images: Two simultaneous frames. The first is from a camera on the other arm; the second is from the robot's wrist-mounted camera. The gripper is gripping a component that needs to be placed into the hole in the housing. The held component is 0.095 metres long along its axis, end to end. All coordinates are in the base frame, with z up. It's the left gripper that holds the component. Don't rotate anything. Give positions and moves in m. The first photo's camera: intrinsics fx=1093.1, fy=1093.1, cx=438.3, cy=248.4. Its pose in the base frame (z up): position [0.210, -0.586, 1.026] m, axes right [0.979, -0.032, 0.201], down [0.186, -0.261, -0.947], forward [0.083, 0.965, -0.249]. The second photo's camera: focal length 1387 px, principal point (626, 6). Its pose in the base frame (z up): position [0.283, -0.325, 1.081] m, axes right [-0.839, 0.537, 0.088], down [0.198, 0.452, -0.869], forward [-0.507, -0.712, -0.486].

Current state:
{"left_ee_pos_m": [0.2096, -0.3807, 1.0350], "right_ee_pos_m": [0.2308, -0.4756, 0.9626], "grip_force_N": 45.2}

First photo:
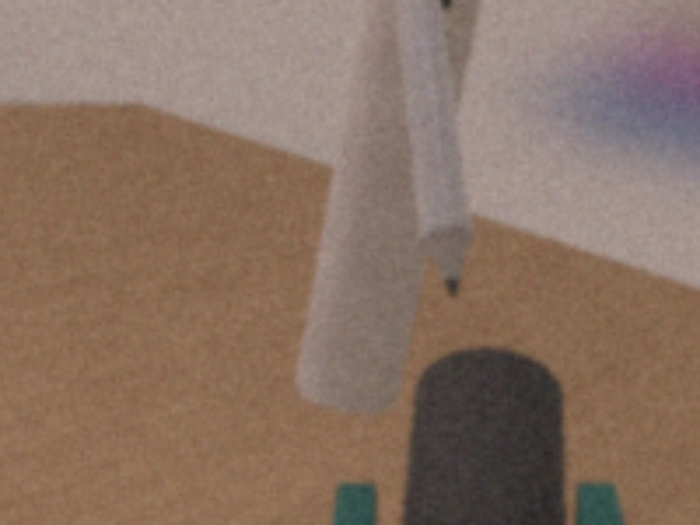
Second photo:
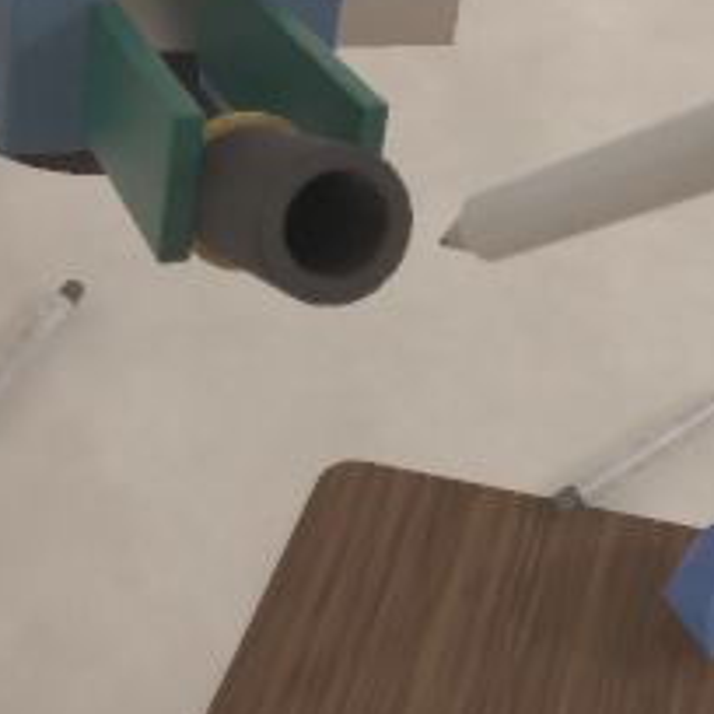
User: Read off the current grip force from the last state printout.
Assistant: 45.2 N
